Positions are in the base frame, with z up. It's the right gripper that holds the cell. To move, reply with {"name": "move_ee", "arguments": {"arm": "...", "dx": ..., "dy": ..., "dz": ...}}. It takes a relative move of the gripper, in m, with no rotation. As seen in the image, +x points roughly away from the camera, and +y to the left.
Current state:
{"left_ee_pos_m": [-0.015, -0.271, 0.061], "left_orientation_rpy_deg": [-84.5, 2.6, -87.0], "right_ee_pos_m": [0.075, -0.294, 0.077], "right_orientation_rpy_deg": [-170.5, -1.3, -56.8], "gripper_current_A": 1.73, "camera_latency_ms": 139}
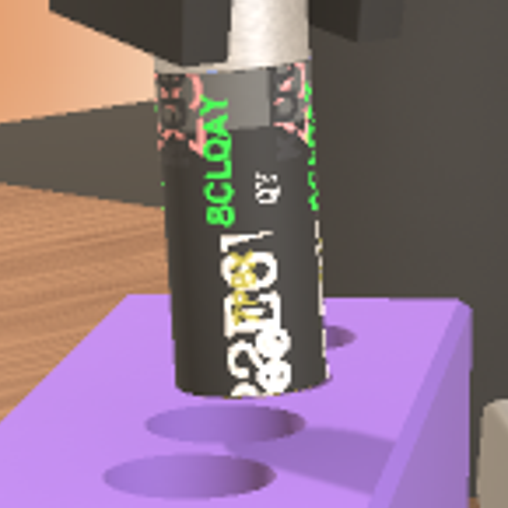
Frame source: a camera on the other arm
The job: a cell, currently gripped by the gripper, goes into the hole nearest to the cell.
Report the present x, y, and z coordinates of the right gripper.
[0.075, -0.294, 0.077]
